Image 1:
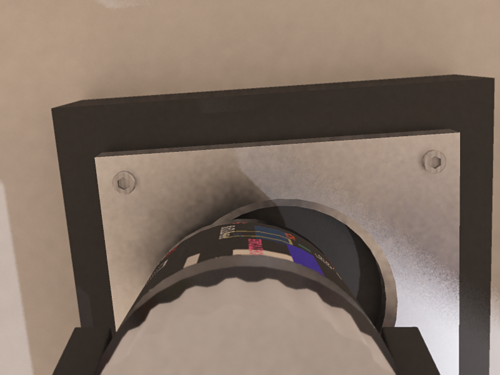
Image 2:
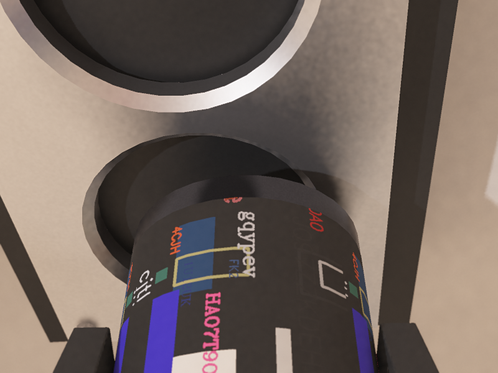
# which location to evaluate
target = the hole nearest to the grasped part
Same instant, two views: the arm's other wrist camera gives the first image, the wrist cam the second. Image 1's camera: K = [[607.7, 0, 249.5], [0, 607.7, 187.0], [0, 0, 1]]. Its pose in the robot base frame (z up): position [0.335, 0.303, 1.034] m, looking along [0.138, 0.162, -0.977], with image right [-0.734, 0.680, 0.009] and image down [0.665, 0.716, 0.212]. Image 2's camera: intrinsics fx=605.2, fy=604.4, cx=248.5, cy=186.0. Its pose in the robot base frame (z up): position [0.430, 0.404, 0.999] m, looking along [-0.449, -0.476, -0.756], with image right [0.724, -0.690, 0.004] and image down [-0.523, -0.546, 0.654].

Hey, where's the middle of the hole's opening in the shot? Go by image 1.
(284, 309)
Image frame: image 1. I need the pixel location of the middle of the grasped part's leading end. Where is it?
(245, 319)
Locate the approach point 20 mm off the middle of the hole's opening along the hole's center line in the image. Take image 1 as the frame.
(291, 354)
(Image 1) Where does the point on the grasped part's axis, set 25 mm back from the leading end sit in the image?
(246, 365)
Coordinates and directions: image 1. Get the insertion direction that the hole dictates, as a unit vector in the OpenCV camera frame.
[-0.01, -0.21, 0.98]
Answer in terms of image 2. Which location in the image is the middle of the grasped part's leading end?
(246, 242)
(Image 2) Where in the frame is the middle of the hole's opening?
(204, 231)
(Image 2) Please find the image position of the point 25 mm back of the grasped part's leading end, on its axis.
(246, 362)
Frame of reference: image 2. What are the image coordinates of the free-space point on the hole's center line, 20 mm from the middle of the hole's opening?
(199, 311)
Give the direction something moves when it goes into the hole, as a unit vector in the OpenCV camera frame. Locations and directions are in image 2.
[0.00, -0.65, 0.76]
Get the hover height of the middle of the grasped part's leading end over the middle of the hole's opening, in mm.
3.9 mm
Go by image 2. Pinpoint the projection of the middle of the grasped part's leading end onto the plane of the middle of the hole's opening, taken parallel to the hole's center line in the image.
(246, 228)
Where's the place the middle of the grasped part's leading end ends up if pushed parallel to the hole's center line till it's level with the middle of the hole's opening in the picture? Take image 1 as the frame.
(245, 311)
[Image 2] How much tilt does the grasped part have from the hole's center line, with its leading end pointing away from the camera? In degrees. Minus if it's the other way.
-7
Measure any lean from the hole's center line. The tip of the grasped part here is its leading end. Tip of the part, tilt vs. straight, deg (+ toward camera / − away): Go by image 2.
7°
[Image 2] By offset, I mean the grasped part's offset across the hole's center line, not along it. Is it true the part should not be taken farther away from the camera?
No
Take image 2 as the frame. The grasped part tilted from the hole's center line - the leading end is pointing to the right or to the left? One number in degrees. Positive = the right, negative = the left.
0
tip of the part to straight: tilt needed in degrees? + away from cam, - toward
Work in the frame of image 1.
-7°
